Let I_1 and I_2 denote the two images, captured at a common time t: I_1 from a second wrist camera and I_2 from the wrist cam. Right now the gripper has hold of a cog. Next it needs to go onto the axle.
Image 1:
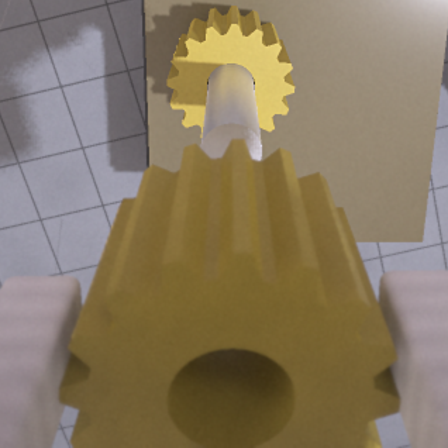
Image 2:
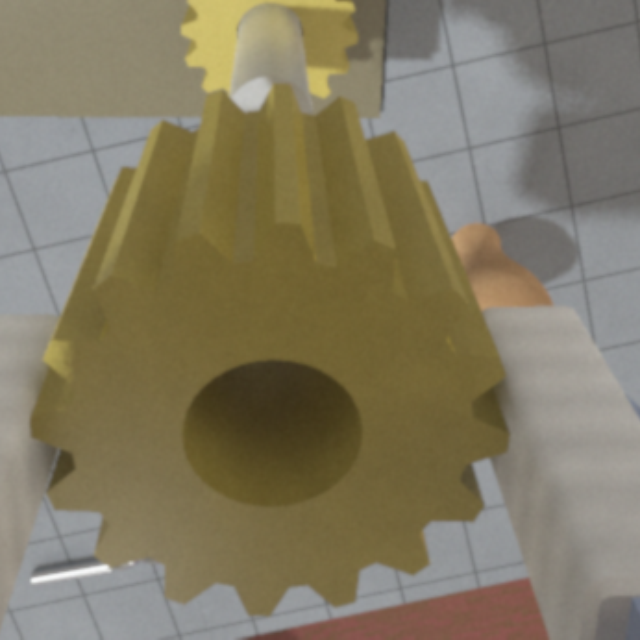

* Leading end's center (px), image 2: [271, 237]
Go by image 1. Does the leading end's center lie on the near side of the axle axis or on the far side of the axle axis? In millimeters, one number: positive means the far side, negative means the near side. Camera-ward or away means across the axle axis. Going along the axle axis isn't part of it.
0.0
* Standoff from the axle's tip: 25.9 mm
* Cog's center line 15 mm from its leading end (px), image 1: [231, 345]
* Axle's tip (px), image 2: [270, 116]
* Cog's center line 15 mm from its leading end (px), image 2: [272, 363]
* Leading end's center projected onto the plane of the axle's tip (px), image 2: [270, 116]
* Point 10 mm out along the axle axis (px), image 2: [270, 154]
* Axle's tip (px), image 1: [231, 151]
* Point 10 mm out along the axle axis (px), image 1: [231, 182]
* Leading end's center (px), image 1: [230, 247]
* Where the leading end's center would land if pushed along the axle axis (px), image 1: [230, 151]
